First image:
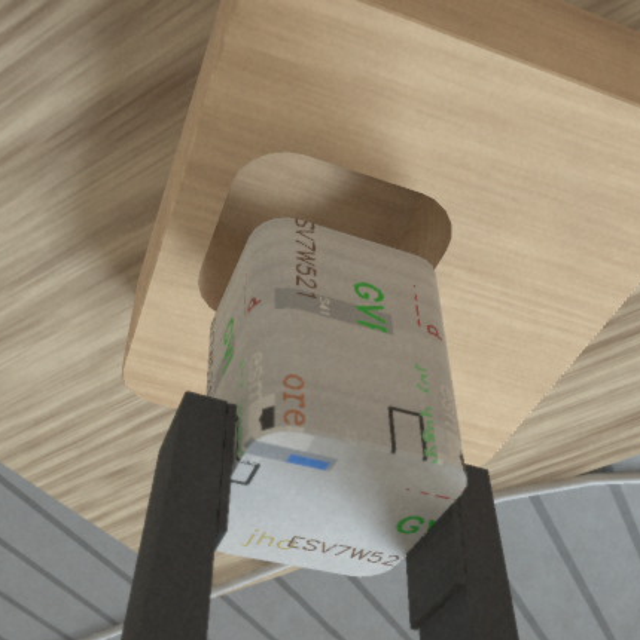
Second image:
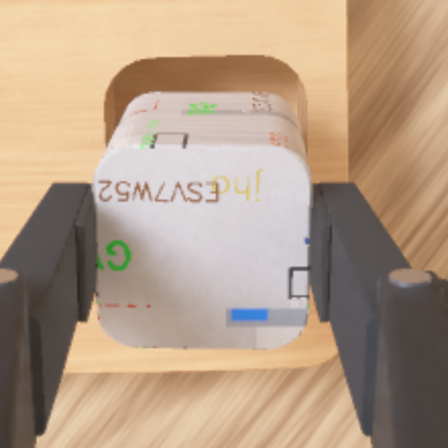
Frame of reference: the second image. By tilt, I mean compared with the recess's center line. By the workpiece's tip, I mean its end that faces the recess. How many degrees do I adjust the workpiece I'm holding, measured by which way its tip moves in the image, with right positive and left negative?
-2°

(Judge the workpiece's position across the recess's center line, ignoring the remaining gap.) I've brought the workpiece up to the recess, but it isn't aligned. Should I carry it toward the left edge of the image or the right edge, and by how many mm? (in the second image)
The left edge, 1 mm

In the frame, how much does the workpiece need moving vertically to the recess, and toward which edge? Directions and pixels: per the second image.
1 mm, toward the top edge

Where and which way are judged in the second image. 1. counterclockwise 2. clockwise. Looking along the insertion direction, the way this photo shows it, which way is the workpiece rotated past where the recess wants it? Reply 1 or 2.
2

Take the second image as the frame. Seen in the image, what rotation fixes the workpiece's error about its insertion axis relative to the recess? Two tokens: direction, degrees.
anticlockwise 2

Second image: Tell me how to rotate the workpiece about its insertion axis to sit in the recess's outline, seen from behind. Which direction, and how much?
Counterclockwise, 2 degrees
